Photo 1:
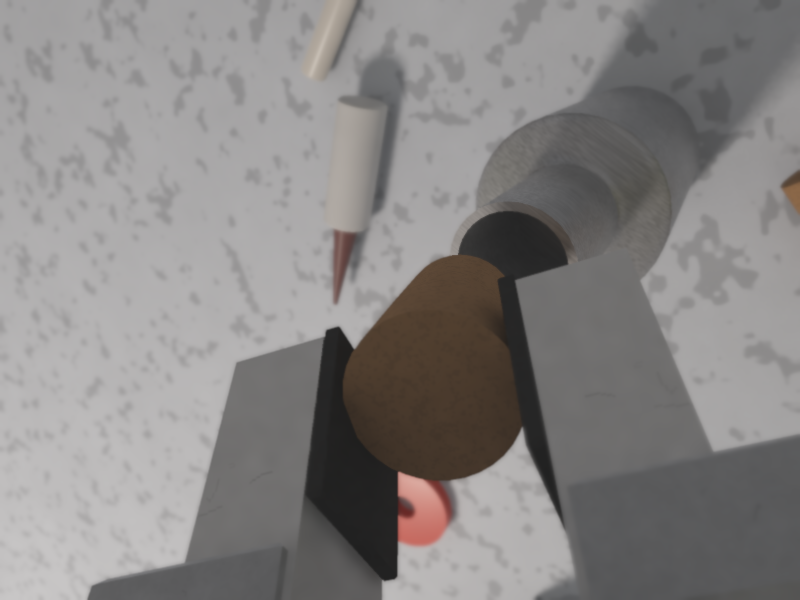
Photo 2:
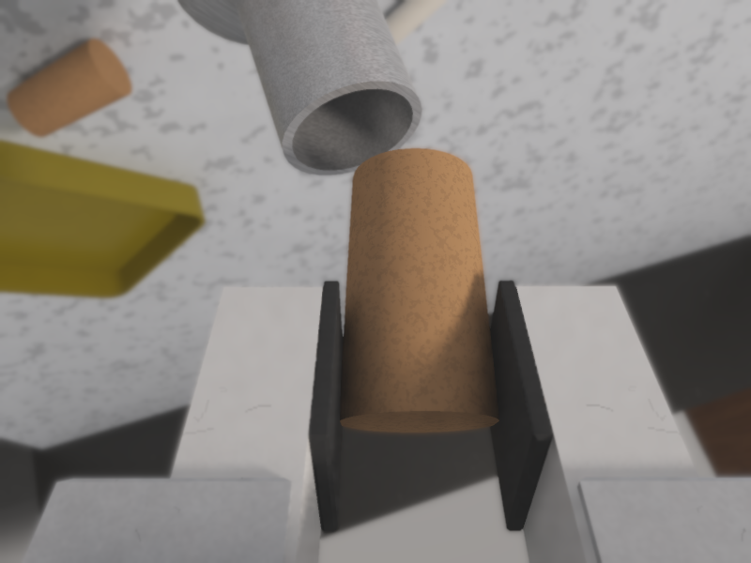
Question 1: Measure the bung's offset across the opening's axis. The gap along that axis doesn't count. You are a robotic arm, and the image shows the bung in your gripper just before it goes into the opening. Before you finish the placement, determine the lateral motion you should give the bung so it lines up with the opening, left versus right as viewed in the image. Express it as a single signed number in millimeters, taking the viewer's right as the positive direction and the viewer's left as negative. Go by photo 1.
+5 mm
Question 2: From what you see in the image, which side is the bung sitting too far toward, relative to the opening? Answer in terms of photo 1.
The left
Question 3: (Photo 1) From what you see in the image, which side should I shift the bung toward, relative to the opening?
The right
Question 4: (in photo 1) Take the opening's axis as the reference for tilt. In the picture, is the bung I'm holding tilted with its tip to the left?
Yes
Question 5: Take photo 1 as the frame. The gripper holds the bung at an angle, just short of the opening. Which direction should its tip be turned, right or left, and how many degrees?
Right, 17 degrees
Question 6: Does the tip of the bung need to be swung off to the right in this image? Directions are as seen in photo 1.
Yes.
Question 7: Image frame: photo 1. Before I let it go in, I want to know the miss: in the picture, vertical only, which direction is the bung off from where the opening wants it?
Down
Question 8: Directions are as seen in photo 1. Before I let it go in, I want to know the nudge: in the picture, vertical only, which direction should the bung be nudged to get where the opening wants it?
Up
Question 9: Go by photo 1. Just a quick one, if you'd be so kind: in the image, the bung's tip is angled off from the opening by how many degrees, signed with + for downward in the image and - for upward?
+7°
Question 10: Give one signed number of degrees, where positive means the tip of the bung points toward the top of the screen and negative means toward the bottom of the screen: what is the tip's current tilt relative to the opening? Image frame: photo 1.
-7
